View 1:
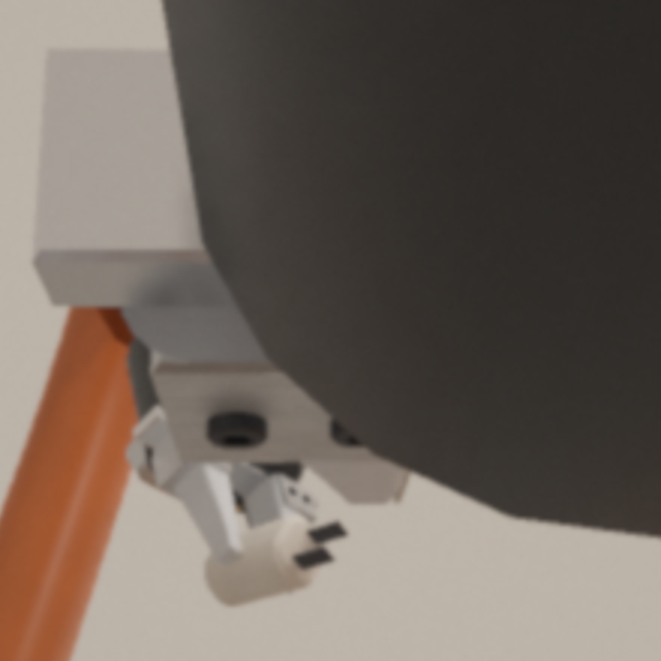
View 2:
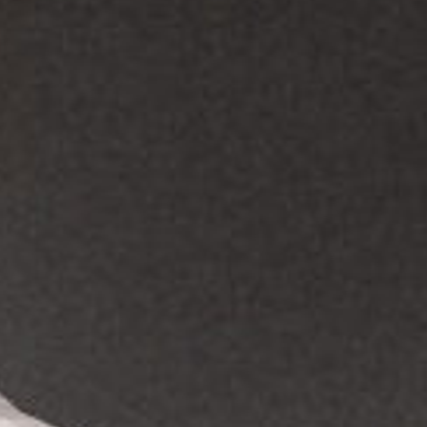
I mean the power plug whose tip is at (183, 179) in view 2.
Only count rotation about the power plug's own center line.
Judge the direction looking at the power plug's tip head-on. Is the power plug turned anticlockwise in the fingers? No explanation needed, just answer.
No
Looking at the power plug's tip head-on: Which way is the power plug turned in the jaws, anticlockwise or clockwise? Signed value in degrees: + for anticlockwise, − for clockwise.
-25.8
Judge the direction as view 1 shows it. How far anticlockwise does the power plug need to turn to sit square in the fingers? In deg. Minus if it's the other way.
25.8
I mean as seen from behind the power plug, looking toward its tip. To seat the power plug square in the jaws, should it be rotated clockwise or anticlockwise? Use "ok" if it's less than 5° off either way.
Clockwise
